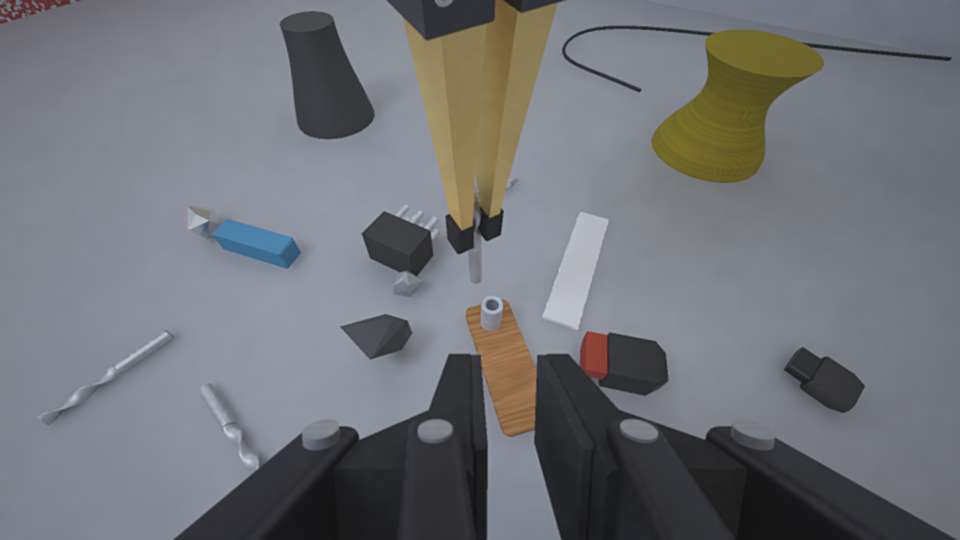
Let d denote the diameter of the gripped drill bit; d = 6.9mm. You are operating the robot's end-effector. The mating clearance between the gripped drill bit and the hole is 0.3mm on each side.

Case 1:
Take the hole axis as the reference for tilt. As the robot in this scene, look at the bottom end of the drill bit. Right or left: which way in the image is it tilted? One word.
right
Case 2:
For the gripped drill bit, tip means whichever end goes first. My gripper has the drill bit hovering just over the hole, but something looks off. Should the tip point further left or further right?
Further left.
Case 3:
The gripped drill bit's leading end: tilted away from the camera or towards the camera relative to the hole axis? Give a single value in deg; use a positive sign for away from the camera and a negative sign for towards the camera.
1
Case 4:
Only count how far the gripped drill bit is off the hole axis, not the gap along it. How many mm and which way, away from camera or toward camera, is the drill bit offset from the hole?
8.3 mm away from the camera.
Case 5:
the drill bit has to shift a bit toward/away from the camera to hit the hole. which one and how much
toward, 8.3 mm
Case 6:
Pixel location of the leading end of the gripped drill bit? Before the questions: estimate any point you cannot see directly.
(476, 279)
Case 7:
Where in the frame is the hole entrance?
(492, 304)
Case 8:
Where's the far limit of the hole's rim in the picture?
(492, 298)
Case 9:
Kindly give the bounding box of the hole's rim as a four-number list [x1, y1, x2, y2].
[485, 298, 499, 310]
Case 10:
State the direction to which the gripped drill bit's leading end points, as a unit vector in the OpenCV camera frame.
[0.04, 0.57, 0.82]
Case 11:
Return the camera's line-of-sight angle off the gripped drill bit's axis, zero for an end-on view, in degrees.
35°
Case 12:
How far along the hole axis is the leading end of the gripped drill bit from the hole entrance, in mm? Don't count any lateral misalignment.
11.1 mm
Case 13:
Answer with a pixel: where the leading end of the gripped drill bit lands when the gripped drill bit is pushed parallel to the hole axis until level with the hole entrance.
(475, 290)
